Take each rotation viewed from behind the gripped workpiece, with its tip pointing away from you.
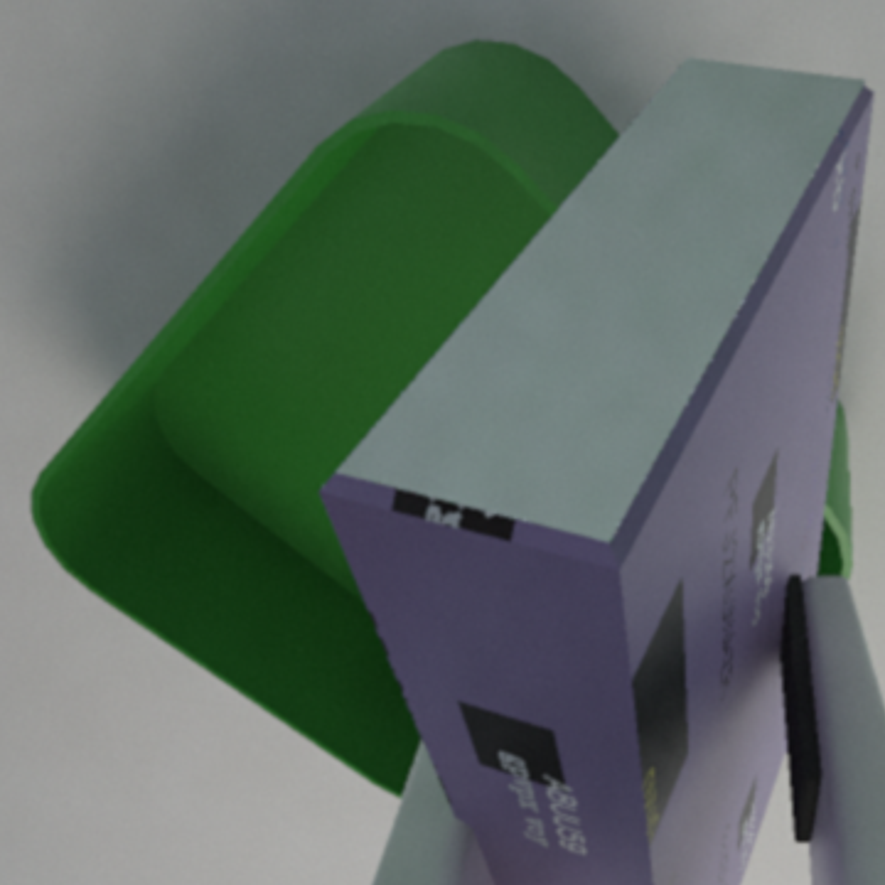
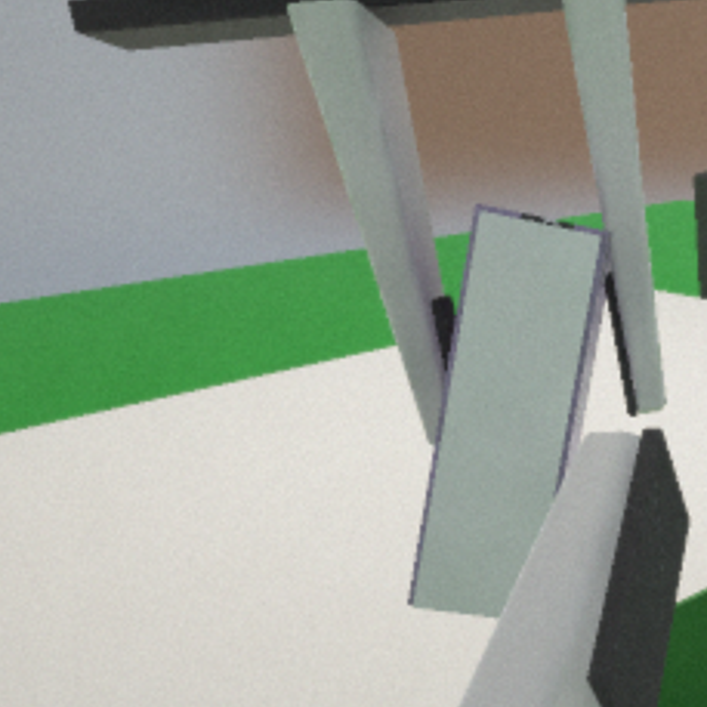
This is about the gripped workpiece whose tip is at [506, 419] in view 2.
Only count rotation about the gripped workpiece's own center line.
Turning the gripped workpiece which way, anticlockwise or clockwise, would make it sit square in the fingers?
Clockwise
